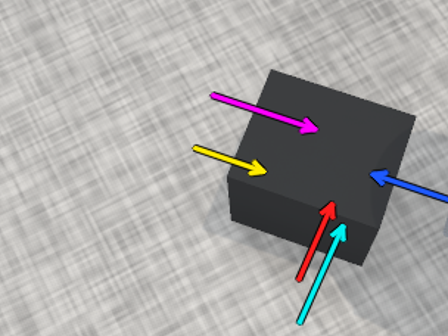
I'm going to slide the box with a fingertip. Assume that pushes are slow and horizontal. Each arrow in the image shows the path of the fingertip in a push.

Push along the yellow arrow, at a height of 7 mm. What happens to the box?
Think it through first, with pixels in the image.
The push goes from (195, 148) to (263, 171).
In the image, it goes mostly right.
The center of mass is at (318, 171). Projected to the push's height, it's at (314, 189).
The push's line passes through the center of mass.
Pushing right, through the center of mass, slides it with almost no turn.
Answer: It slides along with almost no turn.
